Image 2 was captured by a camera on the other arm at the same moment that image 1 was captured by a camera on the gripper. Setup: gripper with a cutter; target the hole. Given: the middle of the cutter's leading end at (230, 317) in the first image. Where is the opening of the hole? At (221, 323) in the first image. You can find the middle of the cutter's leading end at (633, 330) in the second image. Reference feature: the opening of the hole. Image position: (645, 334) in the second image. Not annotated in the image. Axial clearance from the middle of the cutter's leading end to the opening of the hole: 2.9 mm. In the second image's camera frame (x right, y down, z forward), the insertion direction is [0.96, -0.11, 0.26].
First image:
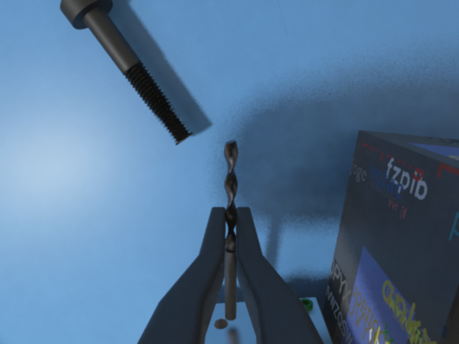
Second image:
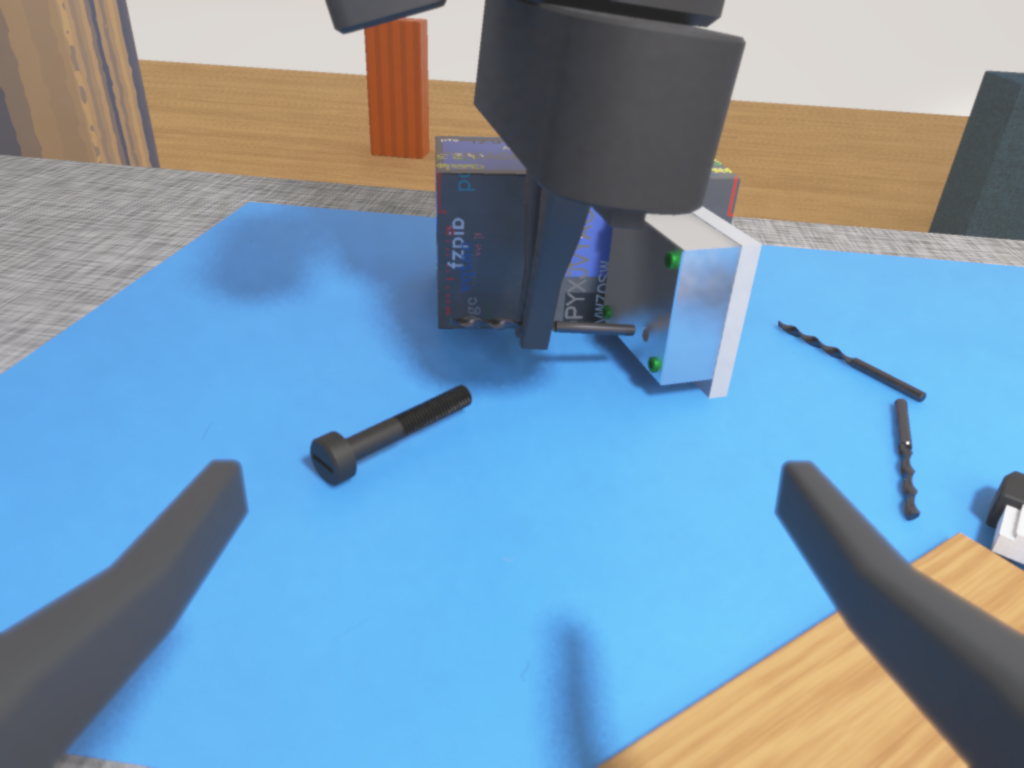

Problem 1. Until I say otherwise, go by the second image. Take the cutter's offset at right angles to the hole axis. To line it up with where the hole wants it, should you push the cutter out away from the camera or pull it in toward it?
Pull in
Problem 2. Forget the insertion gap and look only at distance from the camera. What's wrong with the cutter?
Too far from the camera.
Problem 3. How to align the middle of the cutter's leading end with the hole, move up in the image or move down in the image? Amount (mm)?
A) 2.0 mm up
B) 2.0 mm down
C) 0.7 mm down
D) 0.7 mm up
B
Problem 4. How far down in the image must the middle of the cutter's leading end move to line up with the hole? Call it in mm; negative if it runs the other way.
2.0
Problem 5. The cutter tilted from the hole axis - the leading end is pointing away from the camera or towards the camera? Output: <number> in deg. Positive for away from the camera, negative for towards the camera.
-2
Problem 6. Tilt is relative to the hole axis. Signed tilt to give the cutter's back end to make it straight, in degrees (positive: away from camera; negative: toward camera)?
-2°
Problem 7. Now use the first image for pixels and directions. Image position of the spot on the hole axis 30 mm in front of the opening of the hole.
(212, 252)
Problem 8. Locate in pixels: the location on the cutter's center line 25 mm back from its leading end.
(230, 261)
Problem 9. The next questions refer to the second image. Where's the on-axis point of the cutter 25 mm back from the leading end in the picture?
(568, 327)
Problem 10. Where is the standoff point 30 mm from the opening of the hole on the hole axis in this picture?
(568, 342)
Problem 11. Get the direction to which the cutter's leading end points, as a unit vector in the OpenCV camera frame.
[0.97, 0.03, 0.23]
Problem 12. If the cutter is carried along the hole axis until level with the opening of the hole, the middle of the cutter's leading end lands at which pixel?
(640, 329)
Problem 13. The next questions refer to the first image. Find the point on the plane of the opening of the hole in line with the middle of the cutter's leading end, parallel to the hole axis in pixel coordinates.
(231, 323)
